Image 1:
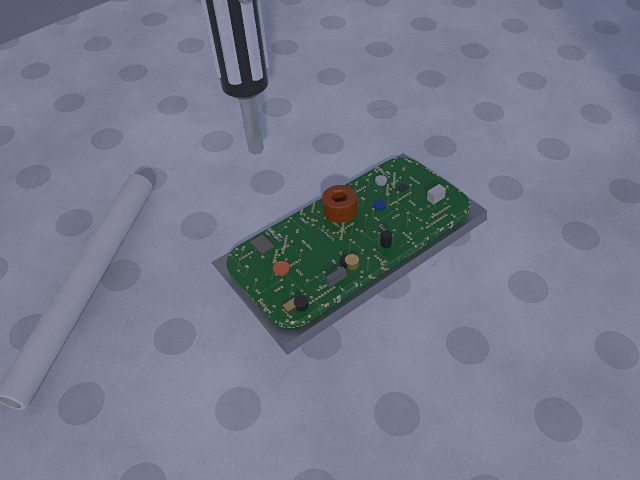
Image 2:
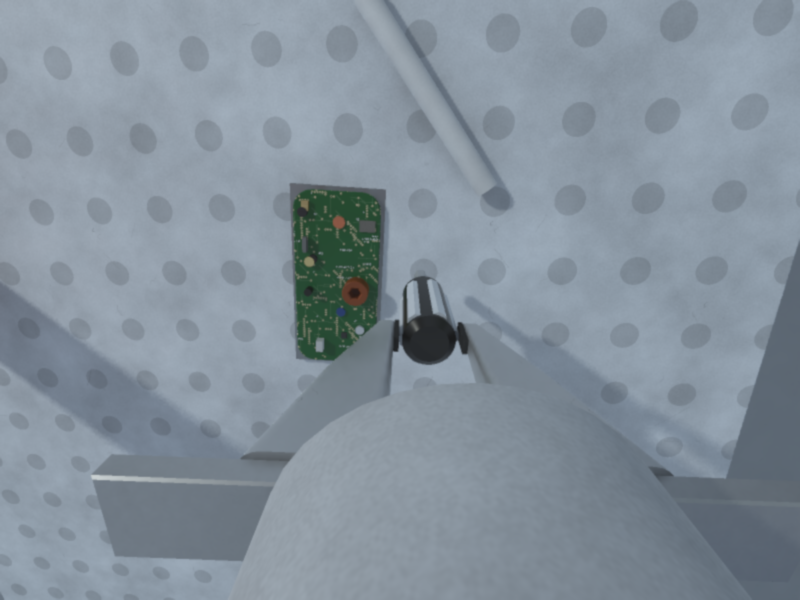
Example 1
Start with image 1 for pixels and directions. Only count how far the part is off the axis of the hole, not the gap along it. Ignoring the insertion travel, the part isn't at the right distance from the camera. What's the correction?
Bring it closer to the camera.

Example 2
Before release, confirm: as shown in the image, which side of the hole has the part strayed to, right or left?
Left

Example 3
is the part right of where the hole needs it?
no
